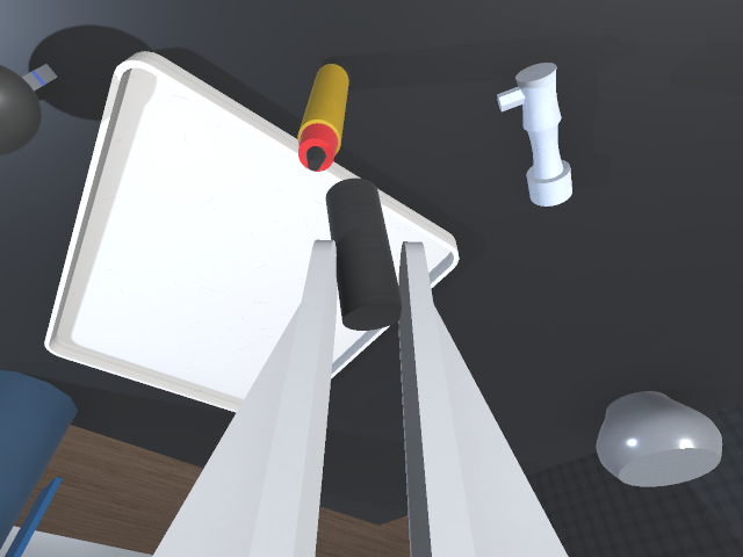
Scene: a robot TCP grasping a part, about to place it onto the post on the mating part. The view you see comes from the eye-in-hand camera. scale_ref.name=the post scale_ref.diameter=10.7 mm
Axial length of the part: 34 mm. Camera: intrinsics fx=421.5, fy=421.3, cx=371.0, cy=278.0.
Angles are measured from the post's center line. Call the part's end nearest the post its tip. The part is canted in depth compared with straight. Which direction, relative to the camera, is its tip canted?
Toward the camera
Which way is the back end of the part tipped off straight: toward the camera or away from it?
The back end is tipped away from the camera.
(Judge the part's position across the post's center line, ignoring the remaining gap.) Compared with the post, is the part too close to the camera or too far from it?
Too far
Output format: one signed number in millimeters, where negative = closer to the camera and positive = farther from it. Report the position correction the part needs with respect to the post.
-2.8
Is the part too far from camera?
Yes
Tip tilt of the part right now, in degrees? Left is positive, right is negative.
+13°
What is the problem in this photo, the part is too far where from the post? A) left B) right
B
